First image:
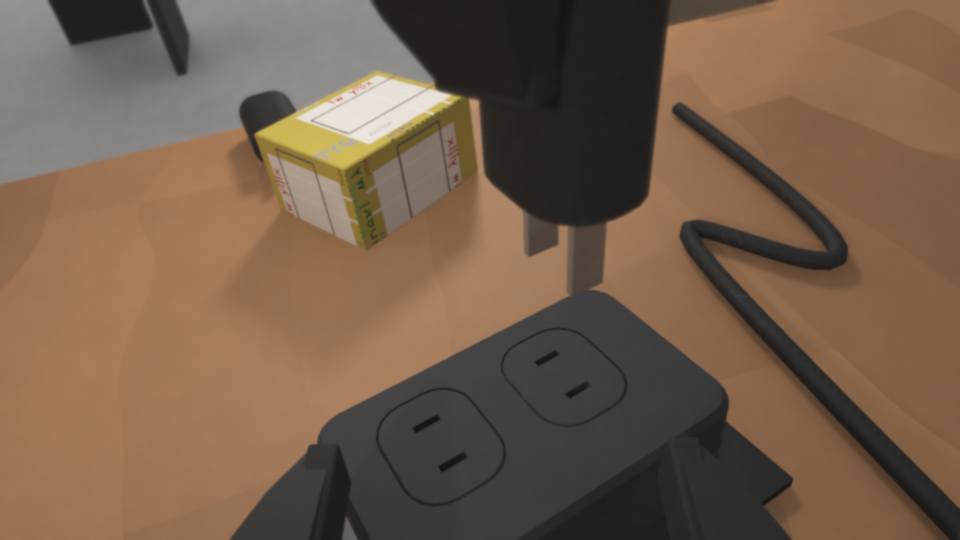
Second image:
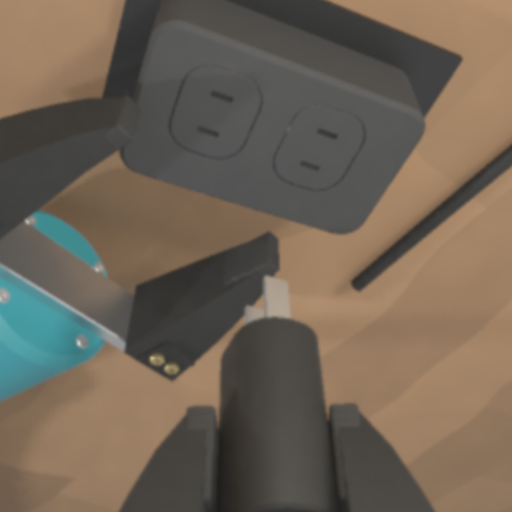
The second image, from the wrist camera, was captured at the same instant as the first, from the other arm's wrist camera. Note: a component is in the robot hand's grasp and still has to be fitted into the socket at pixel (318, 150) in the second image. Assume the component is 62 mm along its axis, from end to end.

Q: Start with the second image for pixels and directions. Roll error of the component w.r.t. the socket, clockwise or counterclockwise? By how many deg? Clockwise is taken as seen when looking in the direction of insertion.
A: 1 deg clockwise
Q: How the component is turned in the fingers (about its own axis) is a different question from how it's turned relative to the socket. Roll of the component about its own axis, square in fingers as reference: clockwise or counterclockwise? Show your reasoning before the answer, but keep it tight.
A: Across its tip, its midline runs from (254, 291) to (276, 297)
Square in the fingers, that would run from (253, 294) to (277, 293)
So it's rolled about 24° clockwise
Final answer: Clockwise
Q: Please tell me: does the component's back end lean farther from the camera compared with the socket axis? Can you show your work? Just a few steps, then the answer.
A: Tip at (265, 294)
50 mm back along its center line: (274, 476)
If it were straight, that would be at (268, 473)
The difference has a component of 4.2 px farther from the camera
At about 2.35 px/mm, that's 4.2 / 2.35 = 1.8 mm
Its back end leans asin(1.8 / 50) = 2° that way, so its tip points closer to the camera
Final answer: Yes
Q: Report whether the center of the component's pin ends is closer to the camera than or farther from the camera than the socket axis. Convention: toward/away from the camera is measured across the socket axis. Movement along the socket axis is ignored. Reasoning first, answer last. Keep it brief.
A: The second image: tip at (265, 294), socket at (318, 150)
The first image: tip at (562, 269), socket at (562, 373)
Let g be the gap along the axis, d the offset away from the second image's camera, and s the offset to the right in the second image
s ≈ -18.2 mm
In the second image it looks 35.3 mm out along the axis: 0.56 g + 0.83 d + 0.07 s = 35.3
In the first image it looks 17.7 mm out along the axis: 0.66 g - 0.35 d + 0.66 s = 17.7
Solving: g = 50.4 mm, d = 10.1 mm
Final answer: Farther
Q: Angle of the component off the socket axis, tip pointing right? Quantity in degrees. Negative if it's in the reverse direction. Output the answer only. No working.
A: -1
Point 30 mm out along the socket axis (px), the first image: (558, 279)
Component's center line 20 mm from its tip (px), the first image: (563, 168)
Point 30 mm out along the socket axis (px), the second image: (326, 210)
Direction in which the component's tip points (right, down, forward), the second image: [-0.02, -0.70, 0.71]
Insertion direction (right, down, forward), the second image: [0.00, -0.68, 0.73]
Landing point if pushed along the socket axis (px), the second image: (263, 182)
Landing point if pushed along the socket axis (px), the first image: (568, 445)
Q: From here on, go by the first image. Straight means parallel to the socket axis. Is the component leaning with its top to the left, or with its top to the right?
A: Top to the right
